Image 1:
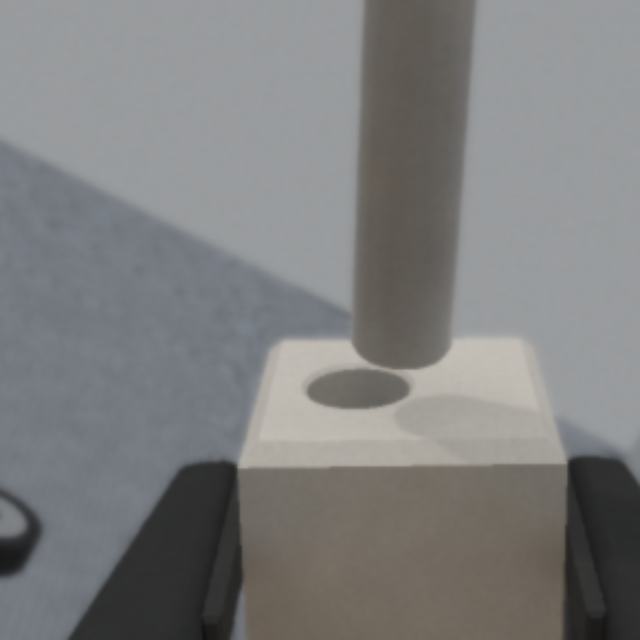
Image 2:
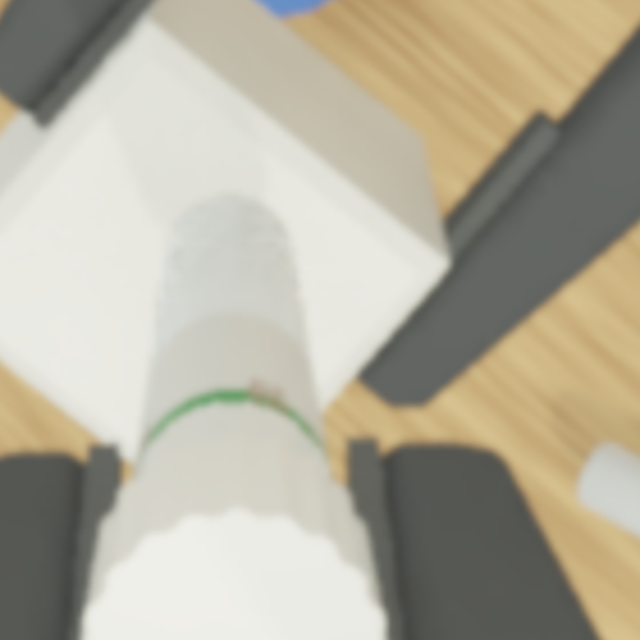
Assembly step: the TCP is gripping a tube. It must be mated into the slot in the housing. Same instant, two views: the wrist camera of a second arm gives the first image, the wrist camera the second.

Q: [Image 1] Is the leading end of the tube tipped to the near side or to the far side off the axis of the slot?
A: far side
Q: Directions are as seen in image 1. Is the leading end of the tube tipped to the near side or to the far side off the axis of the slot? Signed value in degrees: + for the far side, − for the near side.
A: 6
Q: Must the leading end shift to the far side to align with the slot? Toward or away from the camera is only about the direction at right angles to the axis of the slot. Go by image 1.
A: yes
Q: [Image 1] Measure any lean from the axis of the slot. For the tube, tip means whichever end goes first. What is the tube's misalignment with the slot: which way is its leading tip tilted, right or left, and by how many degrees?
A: Left, 3 degrees
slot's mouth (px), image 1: (358, 384)
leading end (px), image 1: (400, 346)
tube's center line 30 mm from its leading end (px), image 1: (414, 91)
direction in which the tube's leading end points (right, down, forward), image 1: [-0.05, 0.93, 0.36]
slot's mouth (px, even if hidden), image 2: (227, 322)
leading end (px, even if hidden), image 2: (229, 258)
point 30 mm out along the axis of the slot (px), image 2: (218, 451)
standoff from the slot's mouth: 0.0076 m
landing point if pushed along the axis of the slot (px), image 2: (230, 232)
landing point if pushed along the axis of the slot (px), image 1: (401, 408)
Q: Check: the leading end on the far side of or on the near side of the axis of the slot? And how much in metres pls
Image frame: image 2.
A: near side, 0.0085 m
